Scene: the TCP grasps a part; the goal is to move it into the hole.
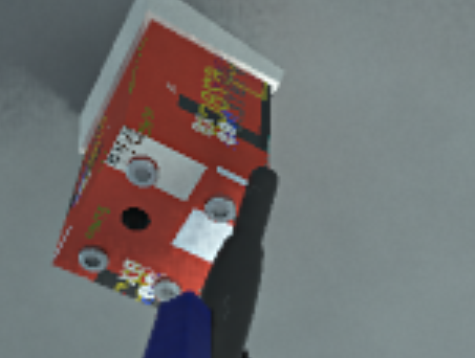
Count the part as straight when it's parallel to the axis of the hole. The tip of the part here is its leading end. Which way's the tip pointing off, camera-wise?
Toward the camera.
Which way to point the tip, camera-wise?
Away from the camera.
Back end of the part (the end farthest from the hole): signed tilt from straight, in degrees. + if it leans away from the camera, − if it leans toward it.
7°
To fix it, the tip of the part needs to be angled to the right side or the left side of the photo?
It needs to be angled to the left side.
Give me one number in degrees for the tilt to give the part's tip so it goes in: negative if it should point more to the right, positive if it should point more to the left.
+9°
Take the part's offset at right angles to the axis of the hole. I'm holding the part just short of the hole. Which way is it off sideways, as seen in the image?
Right.
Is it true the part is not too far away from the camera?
Yes
